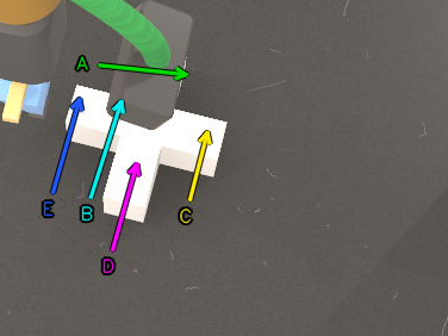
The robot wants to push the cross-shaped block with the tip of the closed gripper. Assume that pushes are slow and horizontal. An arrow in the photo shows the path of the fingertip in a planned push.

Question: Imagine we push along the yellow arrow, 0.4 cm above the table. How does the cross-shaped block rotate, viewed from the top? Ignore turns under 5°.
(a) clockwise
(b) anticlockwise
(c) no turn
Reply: b
